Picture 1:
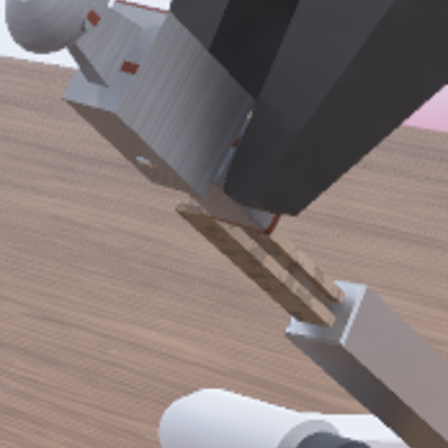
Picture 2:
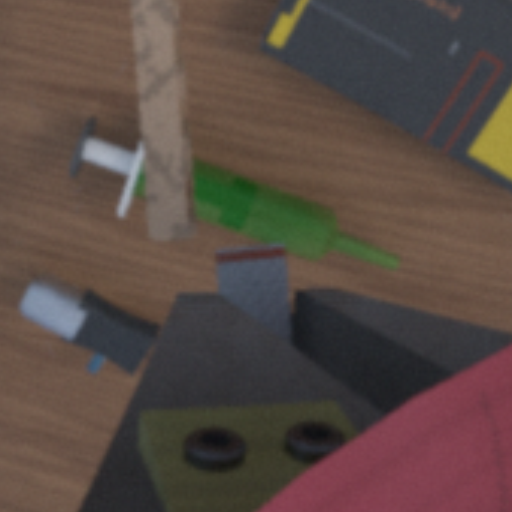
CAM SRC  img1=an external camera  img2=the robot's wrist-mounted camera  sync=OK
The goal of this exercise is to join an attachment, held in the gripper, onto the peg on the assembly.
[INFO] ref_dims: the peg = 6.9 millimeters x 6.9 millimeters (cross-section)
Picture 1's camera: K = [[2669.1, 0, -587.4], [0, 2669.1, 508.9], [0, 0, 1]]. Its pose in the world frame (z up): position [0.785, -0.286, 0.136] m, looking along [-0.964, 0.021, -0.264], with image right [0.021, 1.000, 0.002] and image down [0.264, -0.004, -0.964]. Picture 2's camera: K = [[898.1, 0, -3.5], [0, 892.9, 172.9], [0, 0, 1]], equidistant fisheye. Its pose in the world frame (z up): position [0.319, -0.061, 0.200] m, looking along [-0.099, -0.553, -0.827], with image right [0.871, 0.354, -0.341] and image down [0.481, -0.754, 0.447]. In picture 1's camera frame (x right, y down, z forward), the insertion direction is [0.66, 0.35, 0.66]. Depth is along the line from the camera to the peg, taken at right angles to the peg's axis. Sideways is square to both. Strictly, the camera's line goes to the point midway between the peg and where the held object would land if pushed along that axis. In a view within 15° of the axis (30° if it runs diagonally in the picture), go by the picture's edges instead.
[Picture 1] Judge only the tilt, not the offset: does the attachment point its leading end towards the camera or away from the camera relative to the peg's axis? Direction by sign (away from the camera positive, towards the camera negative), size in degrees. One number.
1
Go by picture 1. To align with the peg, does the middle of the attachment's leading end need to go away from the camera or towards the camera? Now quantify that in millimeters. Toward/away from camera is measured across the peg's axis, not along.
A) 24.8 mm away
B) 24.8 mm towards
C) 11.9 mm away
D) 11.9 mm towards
C
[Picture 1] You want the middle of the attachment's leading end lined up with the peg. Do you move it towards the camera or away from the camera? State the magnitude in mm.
11.9 mm away
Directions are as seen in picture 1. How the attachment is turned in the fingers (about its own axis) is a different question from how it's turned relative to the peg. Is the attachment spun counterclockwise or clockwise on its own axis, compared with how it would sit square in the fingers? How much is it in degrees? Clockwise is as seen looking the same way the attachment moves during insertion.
18° counterclockwise
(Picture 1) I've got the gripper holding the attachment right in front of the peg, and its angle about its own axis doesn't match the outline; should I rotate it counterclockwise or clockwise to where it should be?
Rotate it 7° counterclockwise.
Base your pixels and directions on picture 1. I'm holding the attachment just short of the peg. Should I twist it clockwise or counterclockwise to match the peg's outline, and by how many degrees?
Counterclockwise, 7 degrees.
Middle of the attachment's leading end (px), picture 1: (259, 197)
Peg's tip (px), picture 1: (196, 191)
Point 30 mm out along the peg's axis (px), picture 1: (110, 112)
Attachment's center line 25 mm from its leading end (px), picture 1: (191, 130)
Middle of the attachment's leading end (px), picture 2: (250, 246)
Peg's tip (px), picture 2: (173, 240)
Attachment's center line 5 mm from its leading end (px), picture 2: (253, 276)
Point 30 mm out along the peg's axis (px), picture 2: (181, 411)
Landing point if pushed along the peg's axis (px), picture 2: (250, 234)
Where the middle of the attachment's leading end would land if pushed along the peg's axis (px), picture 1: (264, 202)
